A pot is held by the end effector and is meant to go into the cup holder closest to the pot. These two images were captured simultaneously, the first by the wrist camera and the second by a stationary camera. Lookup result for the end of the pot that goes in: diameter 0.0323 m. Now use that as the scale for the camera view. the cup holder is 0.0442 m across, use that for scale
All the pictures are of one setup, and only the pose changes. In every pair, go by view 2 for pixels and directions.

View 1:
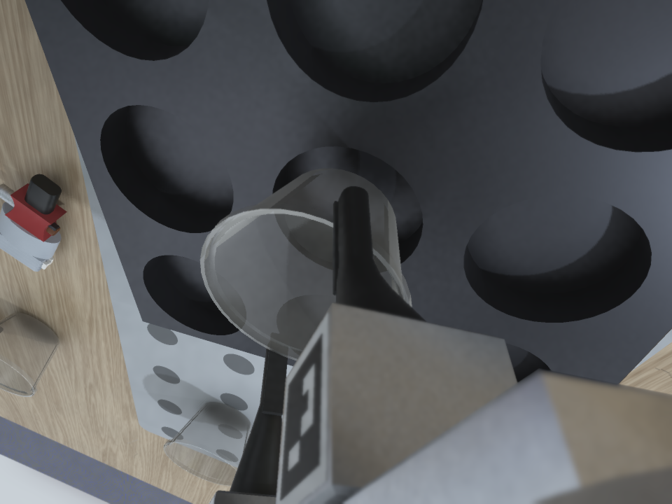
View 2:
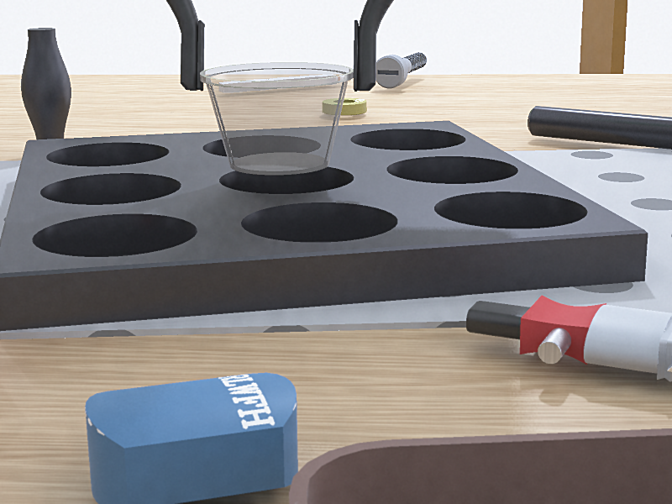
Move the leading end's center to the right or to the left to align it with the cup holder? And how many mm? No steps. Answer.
2.2 mm right

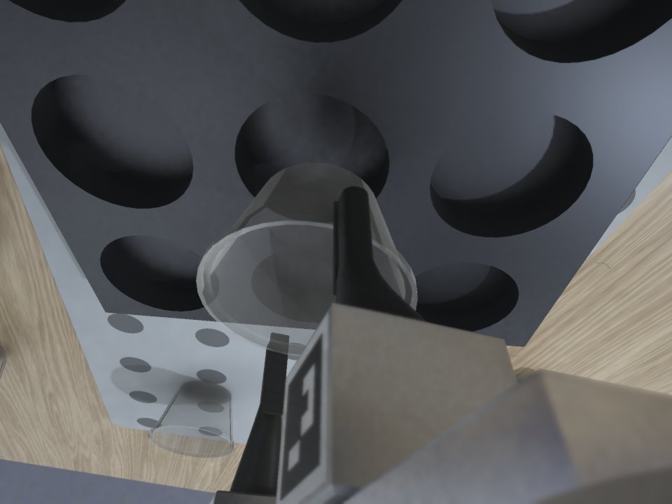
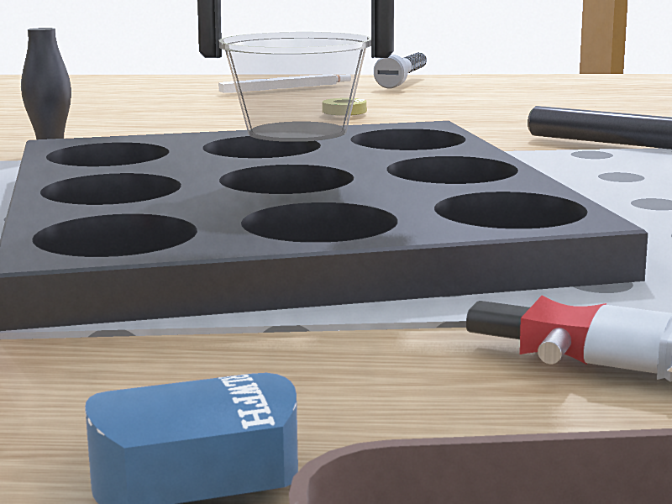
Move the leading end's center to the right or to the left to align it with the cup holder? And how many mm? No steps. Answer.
3.8 mm left

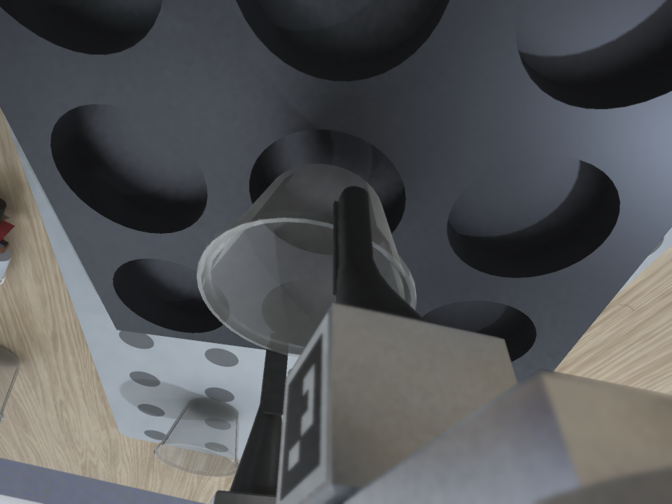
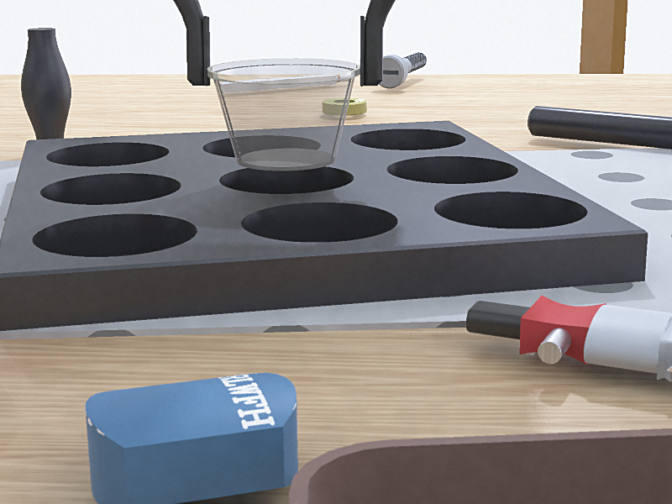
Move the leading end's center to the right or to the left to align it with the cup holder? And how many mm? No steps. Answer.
0.0 mm

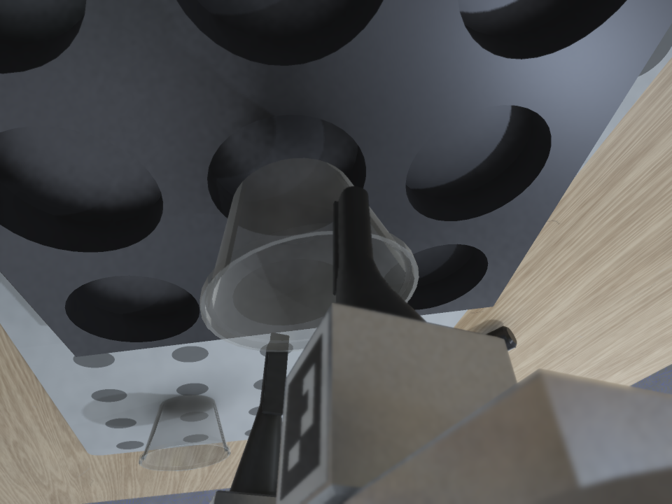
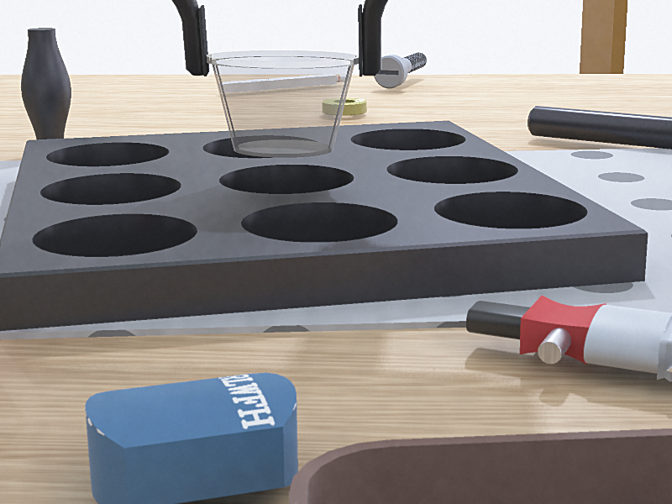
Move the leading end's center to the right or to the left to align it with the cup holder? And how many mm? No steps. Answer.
0.8 mm right

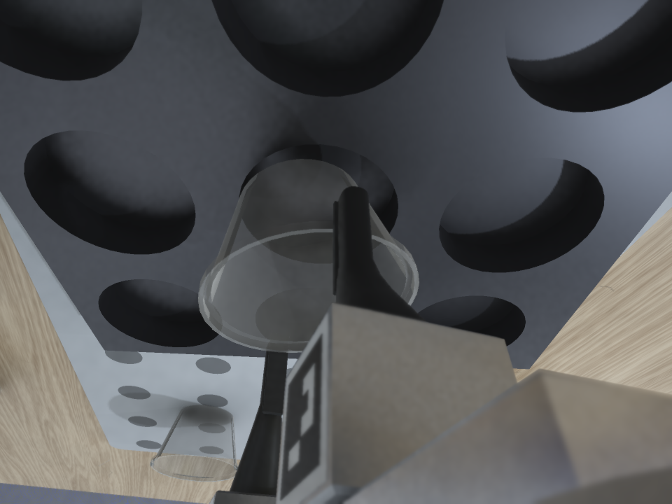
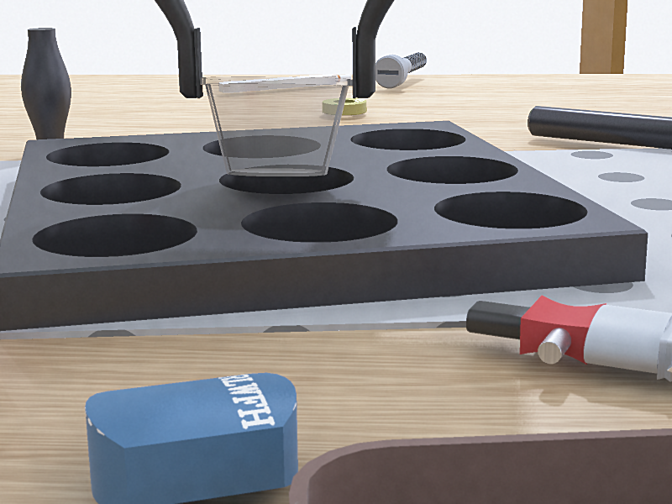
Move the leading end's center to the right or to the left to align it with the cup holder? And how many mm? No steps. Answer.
3.2 mm right

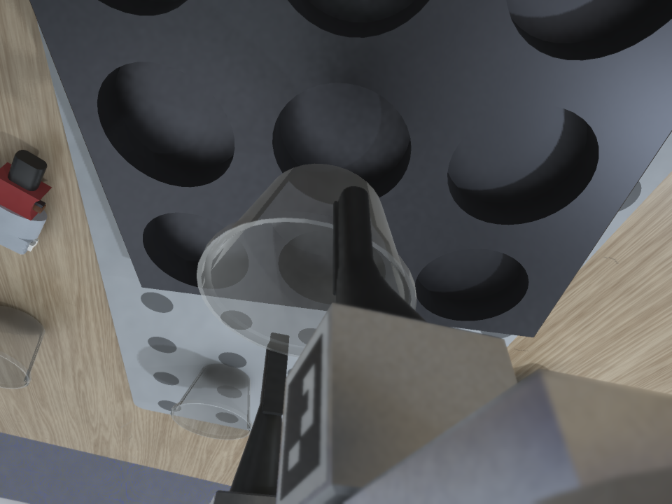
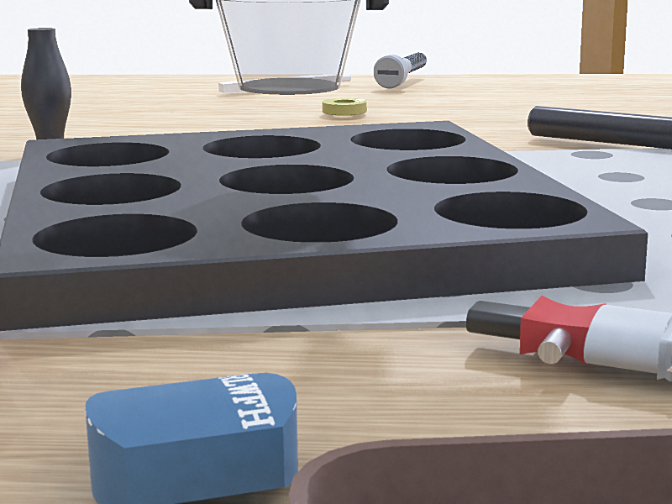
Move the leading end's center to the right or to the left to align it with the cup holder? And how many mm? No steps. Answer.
1.5 mm left
